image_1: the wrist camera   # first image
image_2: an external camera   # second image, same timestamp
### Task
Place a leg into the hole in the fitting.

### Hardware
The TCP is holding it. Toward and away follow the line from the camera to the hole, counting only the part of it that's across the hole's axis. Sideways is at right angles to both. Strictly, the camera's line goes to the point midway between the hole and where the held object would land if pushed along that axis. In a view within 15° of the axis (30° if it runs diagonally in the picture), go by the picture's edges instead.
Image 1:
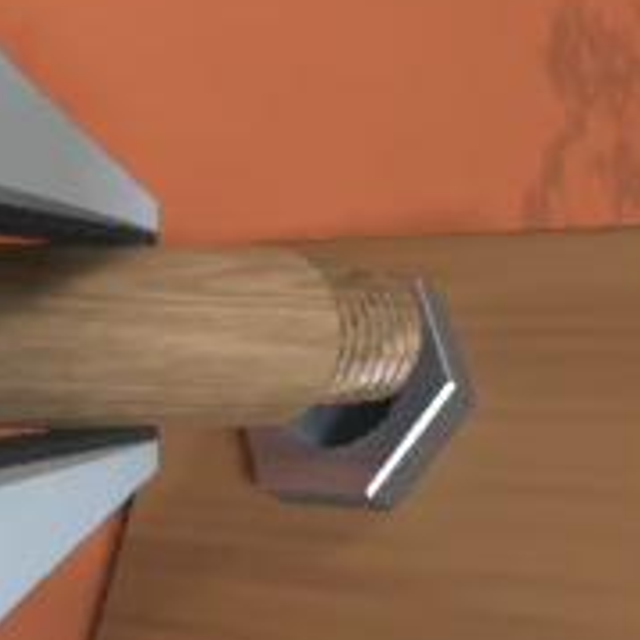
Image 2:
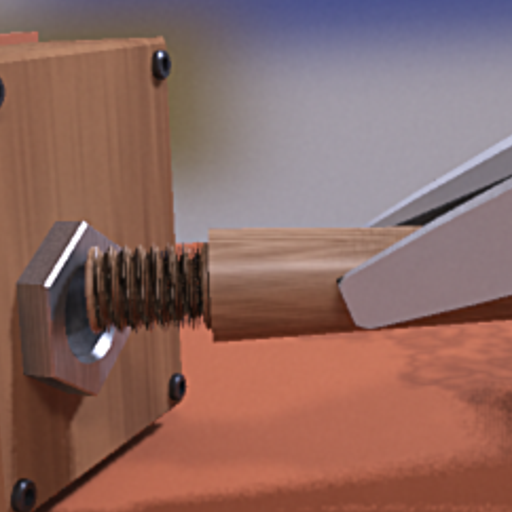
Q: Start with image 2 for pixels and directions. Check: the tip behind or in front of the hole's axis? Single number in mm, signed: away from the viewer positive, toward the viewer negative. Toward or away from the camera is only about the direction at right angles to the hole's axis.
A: -6

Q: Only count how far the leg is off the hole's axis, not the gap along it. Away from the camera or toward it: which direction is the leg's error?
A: Toward the camera.

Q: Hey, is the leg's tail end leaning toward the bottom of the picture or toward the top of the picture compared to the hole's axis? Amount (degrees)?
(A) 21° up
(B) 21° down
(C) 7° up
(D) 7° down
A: C

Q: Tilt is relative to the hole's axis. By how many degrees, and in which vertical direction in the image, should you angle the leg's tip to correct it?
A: 7° up

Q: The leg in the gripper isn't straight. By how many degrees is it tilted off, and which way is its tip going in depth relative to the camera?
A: 22°, tip toward the camera

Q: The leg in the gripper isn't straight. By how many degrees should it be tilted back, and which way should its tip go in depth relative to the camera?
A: 22°, tip away from the camera
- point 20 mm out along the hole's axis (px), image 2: (192, 318)
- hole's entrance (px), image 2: (92, 310)
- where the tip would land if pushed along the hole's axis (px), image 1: (381, 345)
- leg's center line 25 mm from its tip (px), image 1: (242, 336)
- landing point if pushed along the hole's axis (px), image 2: (76, 289)
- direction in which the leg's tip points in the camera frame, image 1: [0.60, 0.00, 0.80]

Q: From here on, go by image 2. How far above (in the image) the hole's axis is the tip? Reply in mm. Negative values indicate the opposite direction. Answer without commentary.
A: +4
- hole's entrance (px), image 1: (337, 381)
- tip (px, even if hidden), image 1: (368, 336)
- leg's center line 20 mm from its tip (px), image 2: (205, 285)
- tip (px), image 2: (91, 290)
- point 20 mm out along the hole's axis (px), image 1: (246, 317)

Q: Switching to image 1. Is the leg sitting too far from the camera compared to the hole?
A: No

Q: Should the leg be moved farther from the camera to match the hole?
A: Yes
